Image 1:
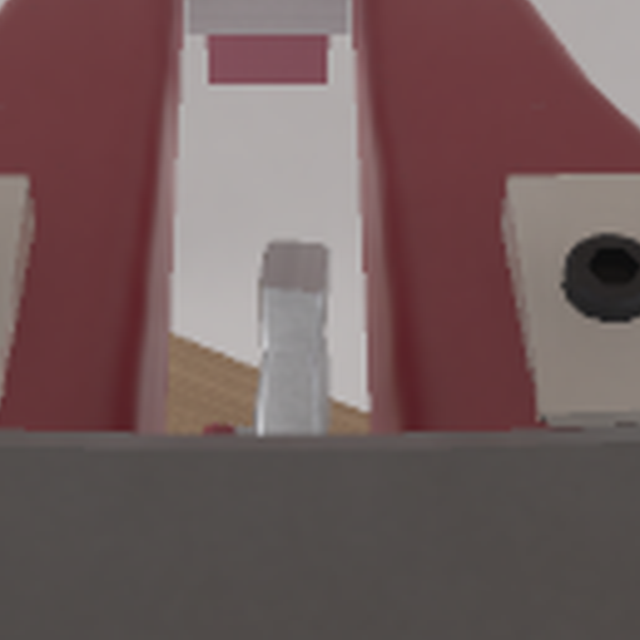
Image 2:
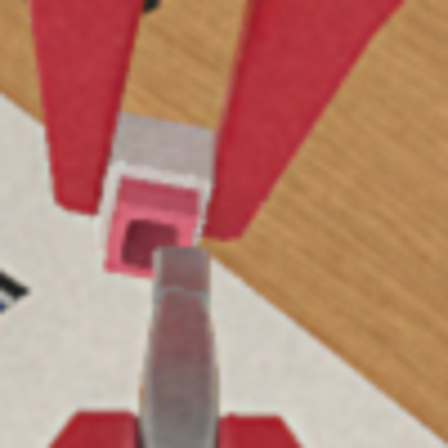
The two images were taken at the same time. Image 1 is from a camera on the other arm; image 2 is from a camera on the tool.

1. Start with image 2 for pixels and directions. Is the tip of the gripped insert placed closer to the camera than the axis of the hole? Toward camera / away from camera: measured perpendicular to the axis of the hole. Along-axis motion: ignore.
yes

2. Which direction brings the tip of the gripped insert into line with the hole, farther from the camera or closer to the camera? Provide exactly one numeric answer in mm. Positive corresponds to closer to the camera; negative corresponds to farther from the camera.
-8.0

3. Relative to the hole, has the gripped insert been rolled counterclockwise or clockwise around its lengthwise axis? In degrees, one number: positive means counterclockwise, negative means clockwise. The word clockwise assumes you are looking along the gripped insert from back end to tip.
8

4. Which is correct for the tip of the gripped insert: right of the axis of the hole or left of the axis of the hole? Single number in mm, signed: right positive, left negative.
3.8

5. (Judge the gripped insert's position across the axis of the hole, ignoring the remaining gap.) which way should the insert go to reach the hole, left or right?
left

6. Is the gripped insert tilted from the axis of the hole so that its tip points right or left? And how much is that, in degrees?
0°
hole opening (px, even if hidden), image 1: (267, 47)
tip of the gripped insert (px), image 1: (294, 265)
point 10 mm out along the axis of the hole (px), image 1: (267, 126)
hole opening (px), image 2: (150, 245)
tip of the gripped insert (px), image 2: (181, 269)
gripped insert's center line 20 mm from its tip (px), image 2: (179, 369)
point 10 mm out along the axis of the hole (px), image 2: (147, 286)
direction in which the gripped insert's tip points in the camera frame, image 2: [0.01, -0.59, 0.81]
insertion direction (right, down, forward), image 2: [0.01, -0.59, 0.81]
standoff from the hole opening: 19.8 mm
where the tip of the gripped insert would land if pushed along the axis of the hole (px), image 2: (183, 189)
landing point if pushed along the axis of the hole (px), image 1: (297, 117)

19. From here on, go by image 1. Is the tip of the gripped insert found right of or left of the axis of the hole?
right
